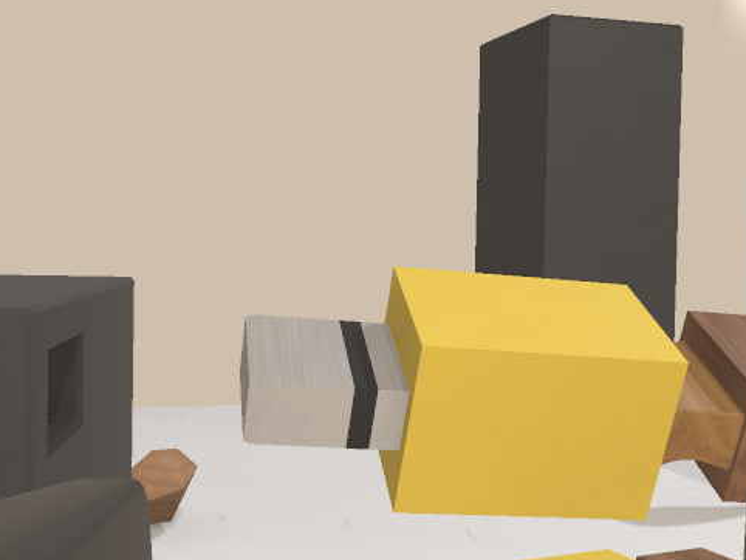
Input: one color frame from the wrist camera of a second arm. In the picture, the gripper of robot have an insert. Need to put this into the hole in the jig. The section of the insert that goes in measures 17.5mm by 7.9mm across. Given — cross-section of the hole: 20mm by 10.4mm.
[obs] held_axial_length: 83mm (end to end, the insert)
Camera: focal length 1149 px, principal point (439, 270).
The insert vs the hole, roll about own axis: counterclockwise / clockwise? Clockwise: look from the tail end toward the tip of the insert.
Counterclockwise
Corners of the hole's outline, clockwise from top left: (49, 356), (82, 338), (81, 420), (48, 451)
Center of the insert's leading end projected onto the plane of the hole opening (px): (65, 374)
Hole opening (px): (66, 390)
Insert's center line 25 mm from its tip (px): (447, 387)
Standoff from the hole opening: 20.6 mm
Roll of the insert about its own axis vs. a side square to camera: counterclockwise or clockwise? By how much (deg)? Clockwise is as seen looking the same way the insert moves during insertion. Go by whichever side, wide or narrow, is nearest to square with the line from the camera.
28.4° counterclockwise
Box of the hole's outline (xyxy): [48, 338, 82, 451]
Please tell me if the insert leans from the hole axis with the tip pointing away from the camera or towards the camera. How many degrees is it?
6.1° towards
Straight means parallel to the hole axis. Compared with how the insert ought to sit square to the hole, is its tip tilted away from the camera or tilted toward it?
Toward it
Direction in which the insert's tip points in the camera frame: [-0.97, -0.08, -0.23]
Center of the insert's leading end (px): (244, 375)
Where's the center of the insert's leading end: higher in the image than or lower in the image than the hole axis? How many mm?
1.9 mm higher
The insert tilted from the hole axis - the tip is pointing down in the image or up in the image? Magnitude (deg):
2.8° up
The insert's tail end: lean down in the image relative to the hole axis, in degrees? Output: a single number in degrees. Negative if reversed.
2.8
